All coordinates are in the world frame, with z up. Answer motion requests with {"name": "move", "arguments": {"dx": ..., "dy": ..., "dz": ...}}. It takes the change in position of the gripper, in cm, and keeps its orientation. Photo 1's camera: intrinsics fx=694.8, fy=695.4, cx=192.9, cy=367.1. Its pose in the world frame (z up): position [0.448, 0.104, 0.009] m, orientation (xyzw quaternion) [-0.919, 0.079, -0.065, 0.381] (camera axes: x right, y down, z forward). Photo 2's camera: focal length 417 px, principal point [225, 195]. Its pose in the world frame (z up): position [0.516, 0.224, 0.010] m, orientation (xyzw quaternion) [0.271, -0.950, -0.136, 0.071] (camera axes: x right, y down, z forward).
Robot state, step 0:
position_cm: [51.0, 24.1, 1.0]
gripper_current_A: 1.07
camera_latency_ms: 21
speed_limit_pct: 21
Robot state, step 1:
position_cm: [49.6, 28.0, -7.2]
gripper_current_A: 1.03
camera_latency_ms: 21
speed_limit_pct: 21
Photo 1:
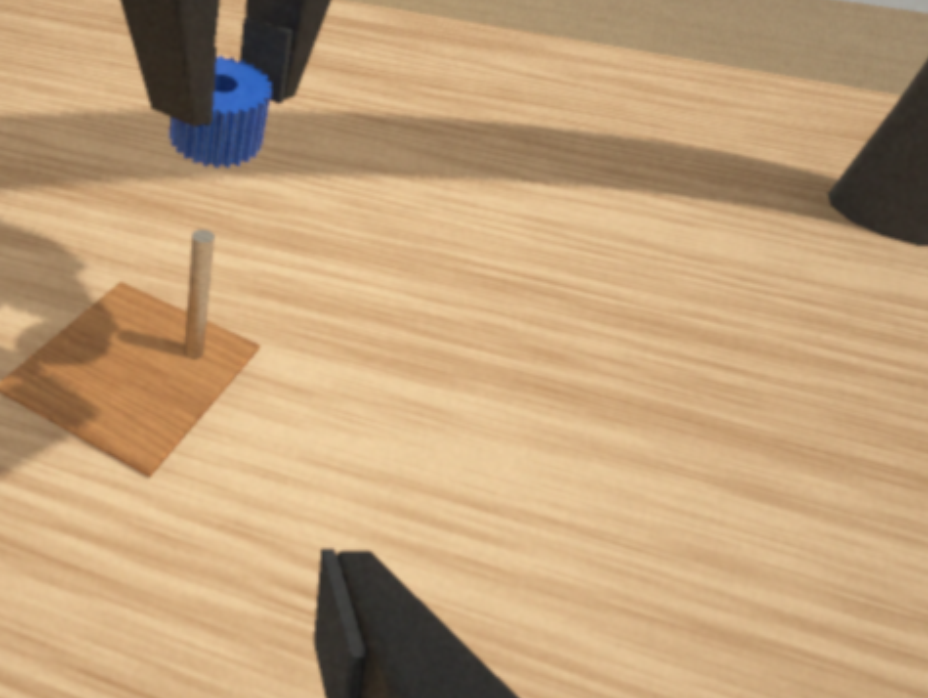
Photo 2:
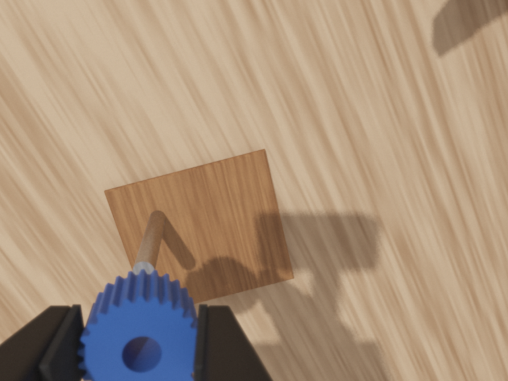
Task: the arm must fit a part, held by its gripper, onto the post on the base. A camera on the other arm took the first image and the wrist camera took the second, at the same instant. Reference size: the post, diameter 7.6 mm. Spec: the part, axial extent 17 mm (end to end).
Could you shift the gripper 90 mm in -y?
{"name": "move", "arguments": {"dx": 0.0, "dy": -9.0, "dz": 0.0}}
